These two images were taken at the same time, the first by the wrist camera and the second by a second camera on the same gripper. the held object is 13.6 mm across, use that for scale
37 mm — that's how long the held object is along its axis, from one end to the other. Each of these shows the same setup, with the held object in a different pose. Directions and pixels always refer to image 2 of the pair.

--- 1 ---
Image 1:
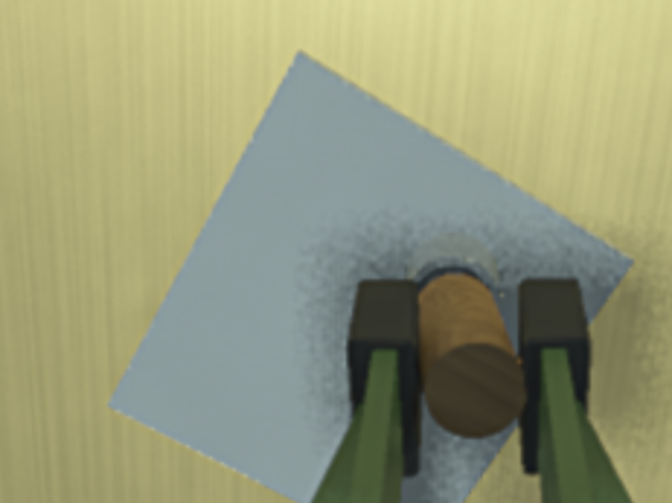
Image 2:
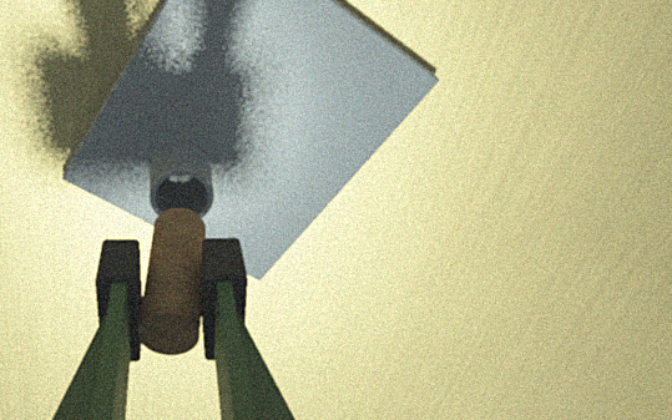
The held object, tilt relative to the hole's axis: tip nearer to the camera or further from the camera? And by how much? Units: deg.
Nearer, 4.6°
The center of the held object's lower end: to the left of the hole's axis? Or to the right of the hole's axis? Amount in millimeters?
Left, 0.8 mm
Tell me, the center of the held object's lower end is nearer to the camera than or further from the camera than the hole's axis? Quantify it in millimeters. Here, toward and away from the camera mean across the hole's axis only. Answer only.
Further, 2.4 mm
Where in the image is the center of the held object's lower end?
(179,229)
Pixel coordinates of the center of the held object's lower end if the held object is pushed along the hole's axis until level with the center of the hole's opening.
(178,205)
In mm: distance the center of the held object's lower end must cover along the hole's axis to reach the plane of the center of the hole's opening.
11.4 mm

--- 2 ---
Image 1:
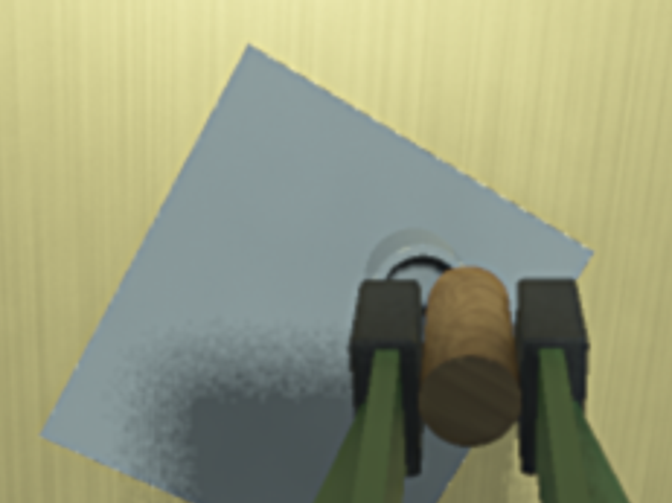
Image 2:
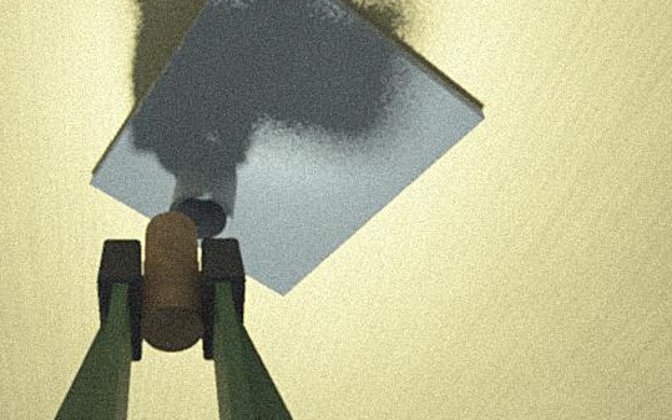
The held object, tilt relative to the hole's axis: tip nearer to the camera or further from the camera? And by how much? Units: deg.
Further, 6.3°
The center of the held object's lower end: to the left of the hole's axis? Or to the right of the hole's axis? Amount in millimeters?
Left, 6.7 mm
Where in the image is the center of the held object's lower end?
(171,233)
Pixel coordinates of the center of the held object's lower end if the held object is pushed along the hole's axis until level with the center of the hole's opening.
(175,216)
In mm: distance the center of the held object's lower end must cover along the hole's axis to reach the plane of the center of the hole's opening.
7.4 mm

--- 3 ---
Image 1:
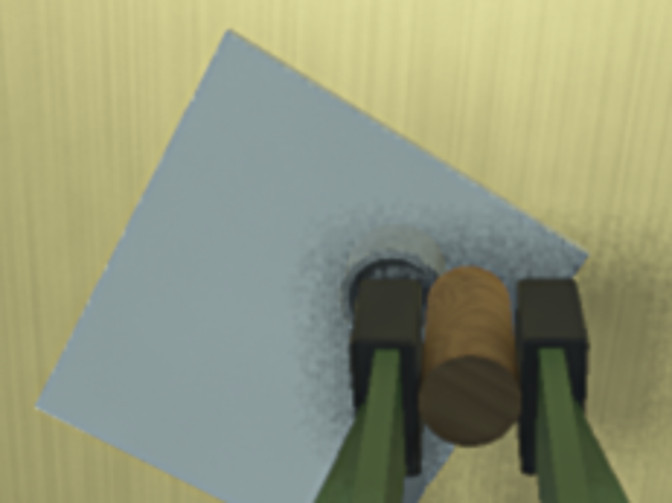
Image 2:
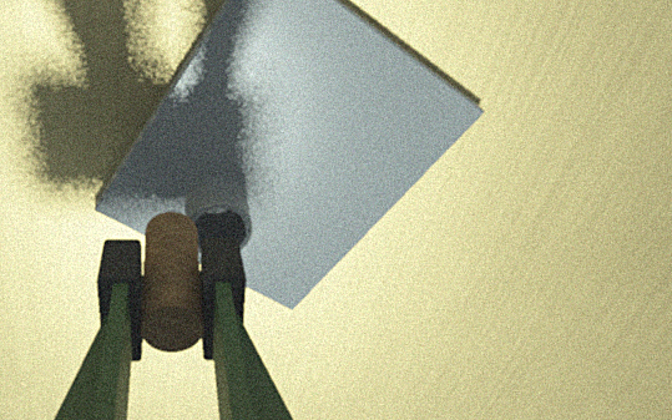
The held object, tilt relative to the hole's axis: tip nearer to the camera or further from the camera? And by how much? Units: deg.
0.0°
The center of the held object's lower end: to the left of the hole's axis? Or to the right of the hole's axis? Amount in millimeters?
Left, 12.6 mm
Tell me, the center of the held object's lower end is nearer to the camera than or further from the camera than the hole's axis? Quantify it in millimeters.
Nearer, 1.5 mm
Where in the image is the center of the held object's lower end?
(171,233)
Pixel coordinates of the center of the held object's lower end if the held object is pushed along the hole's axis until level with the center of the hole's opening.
(171,230)
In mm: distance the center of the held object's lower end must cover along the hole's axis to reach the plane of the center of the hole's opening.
1.6 mm

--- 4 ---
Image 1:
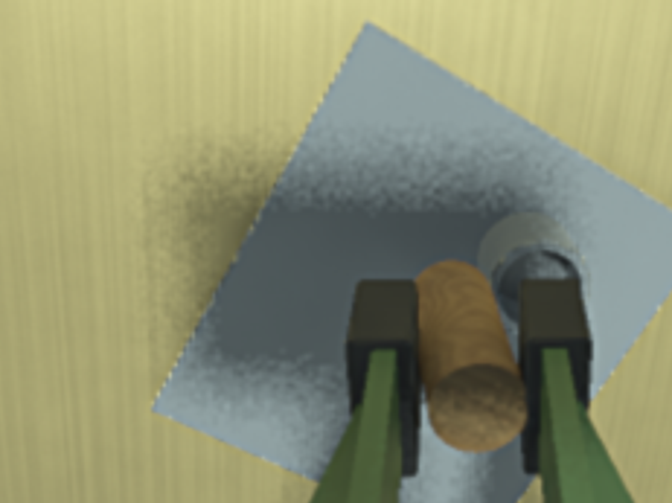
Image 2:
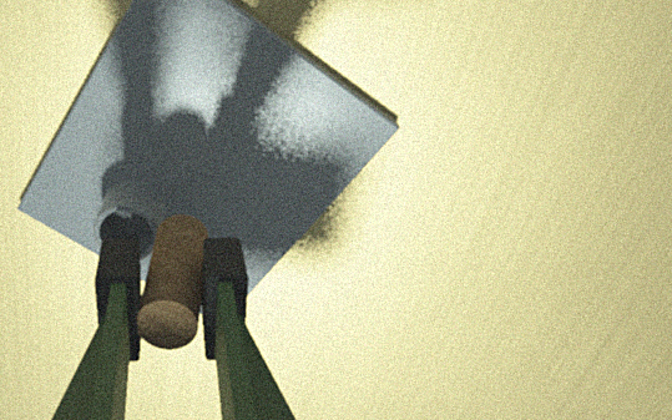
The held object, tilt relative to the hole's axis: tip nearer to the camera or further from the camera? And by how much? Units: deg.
0.0°
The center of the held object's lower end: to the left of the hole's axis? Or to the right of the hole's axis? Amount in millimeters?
Right, 14.5 mm
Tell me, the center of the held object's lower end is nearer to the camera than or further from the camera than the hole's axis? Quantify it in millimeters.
Nearer, 3.9 mm
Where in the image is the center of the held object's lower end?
(182,237)
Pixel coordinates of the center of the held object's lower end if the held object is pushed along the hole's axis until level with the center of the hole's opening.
(182,235)
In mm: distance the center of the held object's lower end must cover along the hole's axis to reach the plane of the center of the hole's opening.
0.7 mm

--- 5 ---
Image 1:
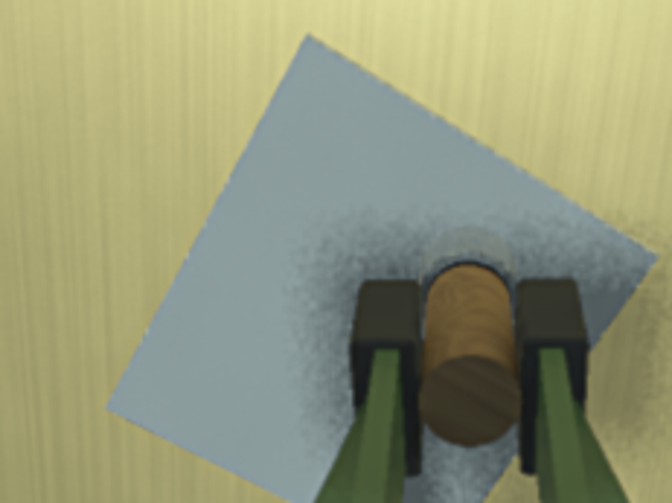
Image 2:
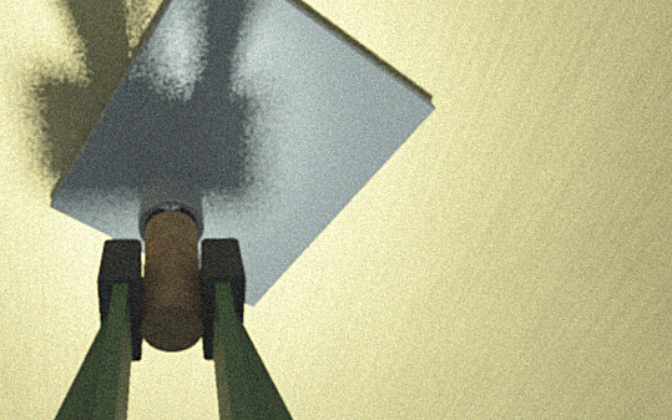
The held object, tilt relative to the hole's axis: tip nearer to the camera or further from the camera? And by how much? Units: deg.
0.0°
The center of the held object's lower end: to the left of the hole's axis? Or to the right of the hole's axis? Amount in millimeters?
0.0 mm
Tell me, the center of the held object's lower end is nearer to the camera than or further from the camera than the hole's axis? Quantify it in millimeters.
Further, 0.1 mm
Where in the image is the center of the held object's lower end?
(171,233)
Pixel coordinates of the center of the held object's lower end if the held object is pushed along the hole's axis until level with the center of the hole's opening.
(171,228)
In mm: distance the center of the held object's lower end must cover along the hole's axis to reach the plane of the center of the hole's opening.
2.3 mm
